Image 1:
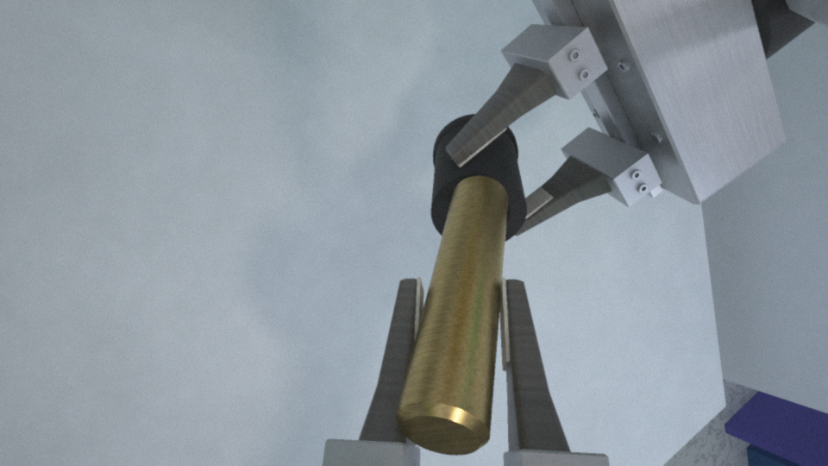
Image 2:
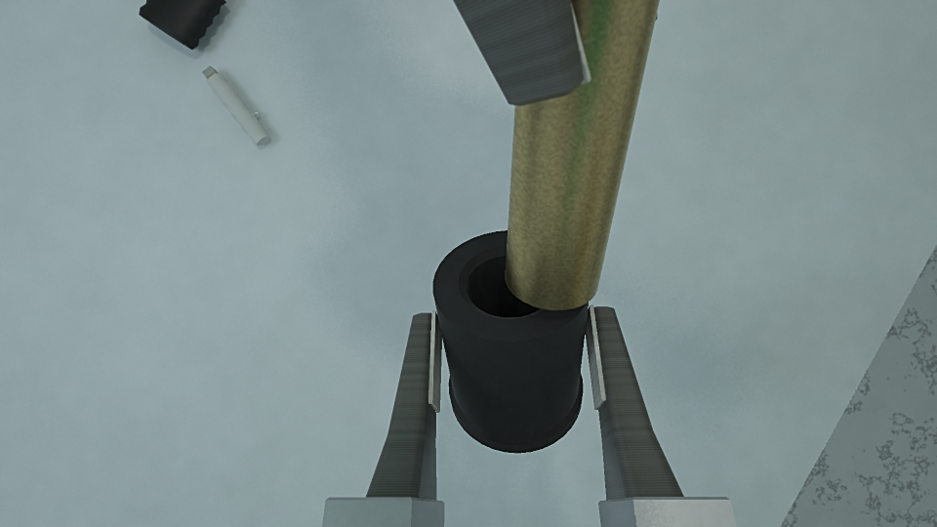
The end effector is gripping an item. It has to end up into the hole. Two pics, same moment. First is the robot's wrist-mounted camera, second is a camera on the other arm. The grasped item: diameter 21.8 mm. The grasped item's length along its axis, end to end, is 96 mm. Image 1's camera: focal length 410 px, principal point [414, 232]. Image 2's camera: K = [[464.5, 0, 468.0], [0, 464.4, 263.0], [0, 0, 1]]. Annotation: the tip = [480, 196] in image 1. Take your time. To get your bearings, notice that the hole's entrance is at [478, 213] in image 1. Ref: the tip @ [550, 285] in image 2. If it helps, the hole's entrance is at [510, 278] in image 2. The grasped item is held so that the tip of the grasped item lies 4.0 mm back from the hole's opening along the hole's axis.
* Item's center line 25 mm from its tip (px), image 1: [473, 236]
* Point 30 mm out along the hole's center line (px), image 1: [481, 263]
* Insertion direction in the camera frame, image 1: [0.08, -0.65, 0.76]
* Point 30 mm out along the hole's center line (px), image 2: [505, 179]
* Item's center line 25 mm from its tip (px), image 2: [562, 192]
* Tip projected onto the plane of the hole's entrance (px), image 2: [549, 296]
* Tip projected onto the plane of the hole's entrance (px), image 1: [480, 190]

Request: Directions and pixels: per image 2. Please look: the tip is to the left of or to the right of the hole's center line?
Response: Right

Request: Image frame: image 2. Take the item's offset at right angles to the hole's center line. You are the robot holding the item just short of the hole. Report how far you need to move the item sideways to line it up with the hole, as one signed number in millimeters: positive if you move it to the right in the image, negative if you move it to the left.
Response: -10 mm

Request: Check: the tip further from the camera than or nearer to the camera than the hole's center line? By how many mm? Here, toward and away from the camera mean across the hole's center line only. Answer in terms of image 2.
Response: 6 mm nearer

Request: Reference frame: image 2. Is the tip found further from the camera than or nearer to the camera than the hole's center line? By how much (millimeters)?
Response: 6 mm nearer

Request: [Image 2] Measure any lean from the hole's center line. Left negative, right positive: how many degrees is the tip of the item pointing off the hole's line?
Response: -5°

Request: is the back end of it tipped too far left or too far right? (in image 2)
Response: right

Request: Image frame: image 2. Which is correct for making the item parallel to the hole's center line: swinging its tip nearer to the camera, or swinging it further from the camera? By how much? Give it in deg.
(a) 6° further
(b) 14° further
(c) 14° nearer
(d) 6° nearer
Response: a
